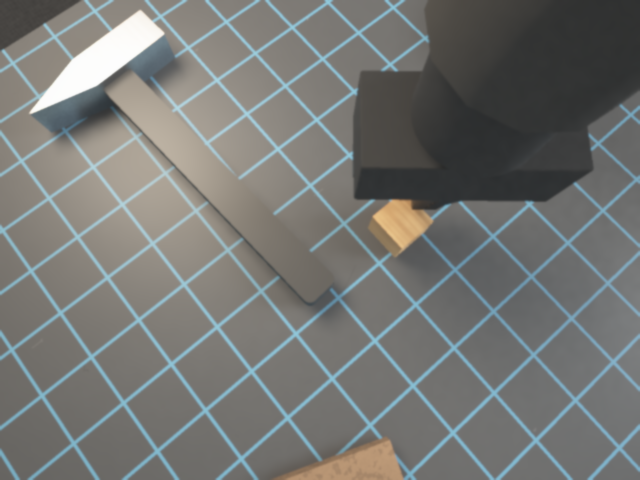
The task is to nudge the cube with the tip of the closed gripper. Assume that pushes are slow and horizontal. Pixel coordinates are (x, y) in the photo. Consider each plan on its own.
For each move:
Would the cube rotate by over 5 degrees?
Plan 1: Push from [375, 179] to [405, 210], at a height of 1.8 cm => Yes
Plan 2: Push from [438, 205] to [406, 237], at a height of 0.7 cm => Yes
